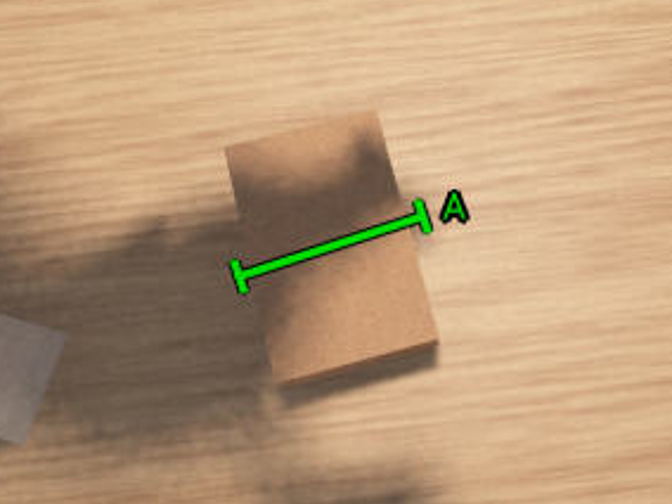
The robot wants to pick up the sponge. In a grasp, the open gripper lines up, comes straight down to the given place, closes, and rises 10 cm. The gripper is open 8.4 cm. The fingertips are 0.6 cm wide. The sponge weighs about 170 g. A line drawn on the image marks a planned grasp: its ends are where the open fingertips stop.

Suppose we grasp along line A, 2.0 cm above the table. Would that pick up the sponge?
Yes
